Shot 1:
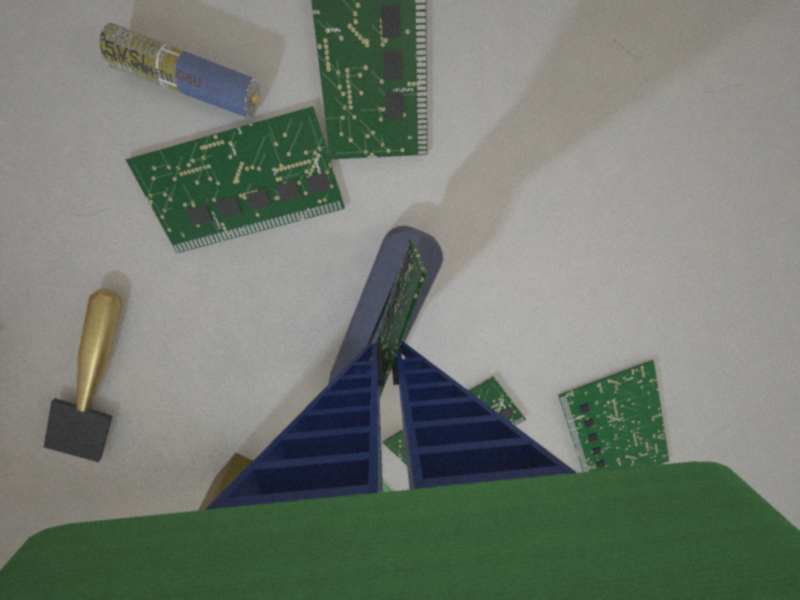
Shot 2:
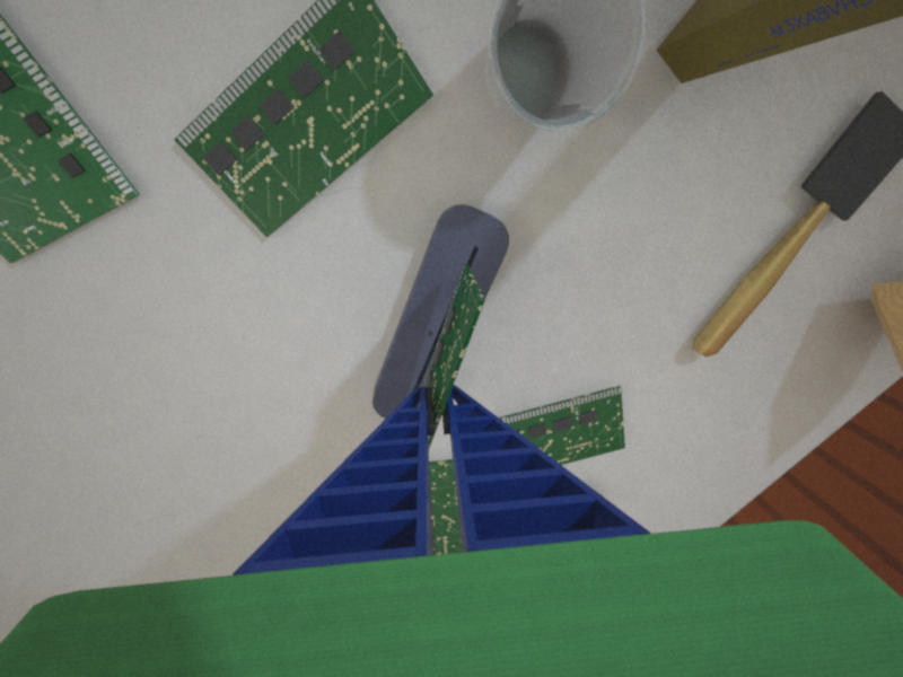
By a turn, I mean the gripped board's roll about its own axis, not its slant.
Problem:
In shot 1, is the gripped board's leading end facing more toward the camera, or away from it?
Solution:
Away
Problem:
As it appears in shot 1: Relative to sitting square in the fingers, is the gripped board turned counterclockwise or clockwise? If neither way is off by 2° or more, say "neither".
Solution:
Clockwise
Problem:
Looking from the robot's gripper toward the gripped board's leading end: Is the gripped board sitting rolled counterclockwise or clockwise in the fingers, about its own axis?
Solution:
Clockwise
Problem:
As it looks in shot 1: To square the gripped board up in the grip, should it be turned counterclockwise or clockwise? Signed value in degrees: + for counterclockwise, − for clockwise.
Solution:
21
